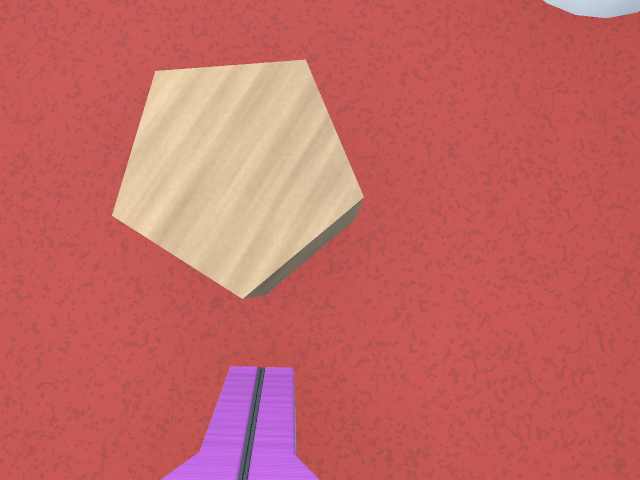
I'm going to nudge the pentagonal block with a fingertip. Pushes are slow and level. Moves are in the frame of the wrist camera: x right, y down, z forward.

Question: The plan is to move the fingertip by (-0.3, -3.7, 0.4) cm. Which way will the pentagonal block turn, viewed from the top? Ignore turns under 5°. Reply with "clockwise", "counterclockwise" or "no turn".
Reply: no turn

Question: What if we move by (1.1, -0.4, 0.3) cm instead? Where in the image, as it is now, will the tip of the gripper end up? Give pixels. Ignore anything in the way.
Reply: (308, 372)

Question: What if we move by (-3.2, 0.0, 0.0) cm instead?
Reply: (140, 391)

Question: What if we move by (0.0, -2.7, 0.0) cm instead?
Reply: (264, 285)

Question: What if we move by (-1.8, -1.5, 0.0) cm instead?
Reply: (192, 334)

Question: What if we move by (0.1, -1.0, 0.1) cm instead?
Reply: (268, 350)
